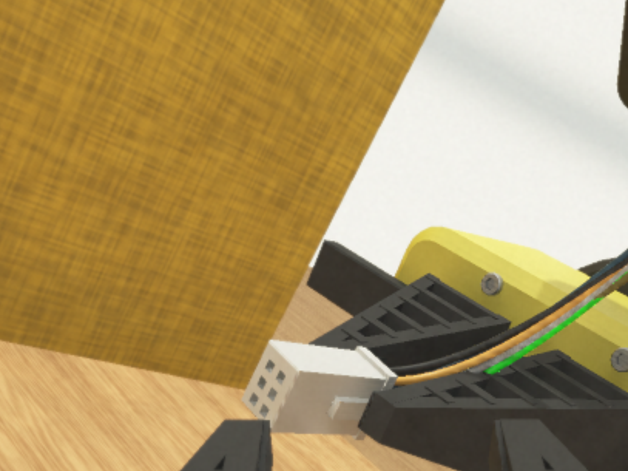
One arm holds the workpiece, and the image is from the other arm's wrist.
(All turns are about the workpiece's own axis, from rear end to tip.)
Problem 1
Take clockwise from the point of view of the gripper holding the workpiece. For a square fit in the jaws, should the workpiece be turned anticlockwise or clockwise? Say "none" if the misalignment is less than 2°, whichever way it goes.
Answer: Clockwise
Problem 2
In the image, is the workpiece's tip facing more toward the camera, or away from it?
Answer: Toward
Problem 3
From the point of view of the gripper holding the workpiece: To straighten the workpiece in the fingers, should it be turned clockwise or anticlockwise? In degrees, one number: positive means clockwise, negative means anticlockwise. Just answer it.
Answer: 4
